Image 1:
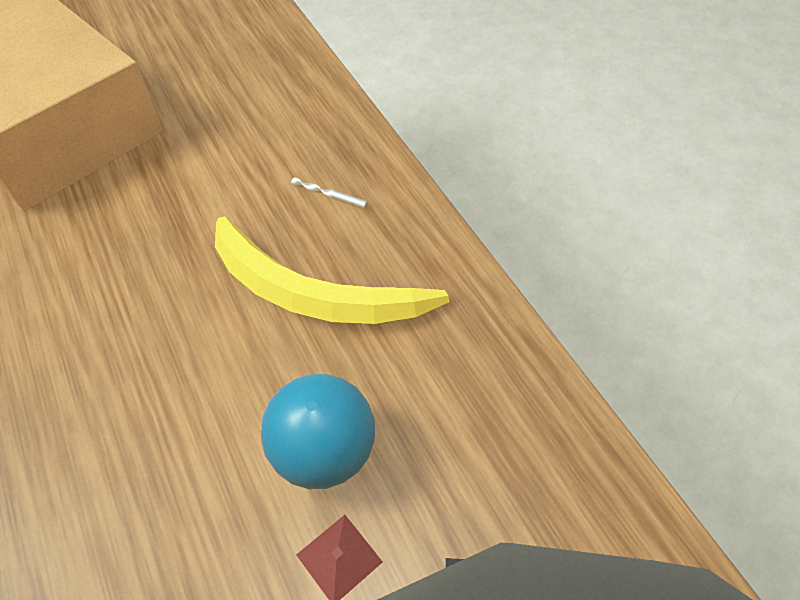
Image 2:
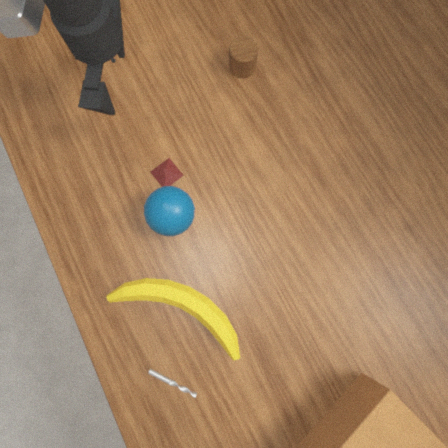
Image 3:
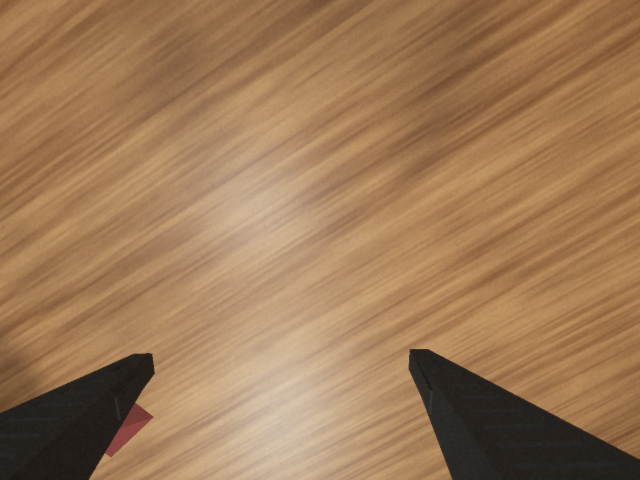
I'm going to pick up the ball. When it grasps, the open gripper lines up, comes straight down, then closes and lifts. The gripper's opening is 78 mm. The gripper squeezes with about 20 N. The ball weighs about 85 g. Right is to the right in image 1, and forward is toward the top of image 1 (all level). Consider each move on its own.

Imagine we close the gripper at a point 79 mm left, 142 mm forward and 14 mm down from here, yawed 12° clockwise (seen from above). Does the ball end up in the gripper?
No.

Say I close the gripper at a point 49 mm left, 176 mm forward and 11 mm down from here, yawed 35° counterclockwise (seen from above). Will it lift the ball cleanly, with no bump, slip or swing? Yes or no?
No
